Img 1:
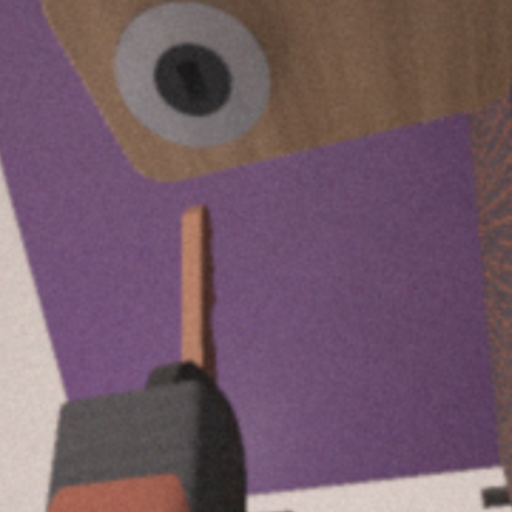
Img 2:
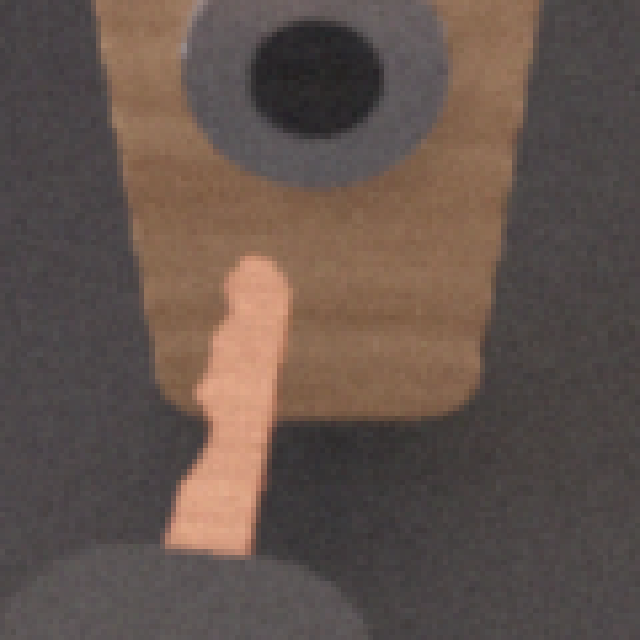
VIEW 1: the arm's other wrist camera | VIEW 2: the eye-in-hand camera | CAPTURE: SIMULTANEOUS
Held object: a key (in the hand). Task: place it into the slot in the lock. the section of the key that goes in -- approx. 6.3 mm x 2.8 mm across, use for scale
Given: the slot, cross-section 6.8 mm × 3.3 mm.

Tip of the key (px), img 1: [199, 209]
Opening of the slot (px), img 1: [193, 81]
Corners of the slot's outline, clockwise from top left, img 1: [174, 64], [194, 58], [211, 98], [191, 103]
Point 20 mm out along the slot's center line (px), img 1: [186, 177]
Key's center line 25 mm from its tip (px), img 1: [200, 360]
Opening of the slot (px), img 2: [315, 81]
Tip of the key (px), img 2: [258, 269]
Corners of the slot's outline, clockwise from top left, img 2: [277, 65], [354, 65], [353, 97], [278, 97]
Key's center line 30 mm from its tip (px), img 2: [202, 581]
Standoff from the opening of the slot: 22 mm
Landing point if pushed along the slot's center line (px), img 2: [262, 82]
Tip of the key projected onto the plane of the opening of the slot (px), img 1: [205, 107]

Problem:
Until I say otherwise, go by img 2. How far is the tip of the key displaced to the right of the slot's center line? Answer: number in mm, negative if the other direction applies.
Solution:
-5

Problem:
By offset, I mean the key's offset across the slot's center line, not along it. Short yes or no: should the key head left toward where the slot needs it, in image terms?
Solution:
No

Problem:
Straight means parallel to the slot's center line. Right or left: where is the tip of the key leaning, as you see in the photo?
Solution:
right

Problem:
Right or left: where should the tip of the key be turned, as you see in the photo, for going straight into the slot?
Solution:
left

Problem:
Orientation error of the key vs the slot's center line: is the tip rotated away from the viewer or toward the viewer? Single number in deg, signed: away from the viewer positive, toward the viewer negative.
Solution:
-1

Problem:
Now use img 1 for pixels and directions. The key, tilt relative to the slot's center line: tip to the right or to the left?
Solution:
Left

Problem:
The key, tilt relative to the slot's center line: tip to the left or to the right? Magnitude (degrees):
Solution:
Left, 3°
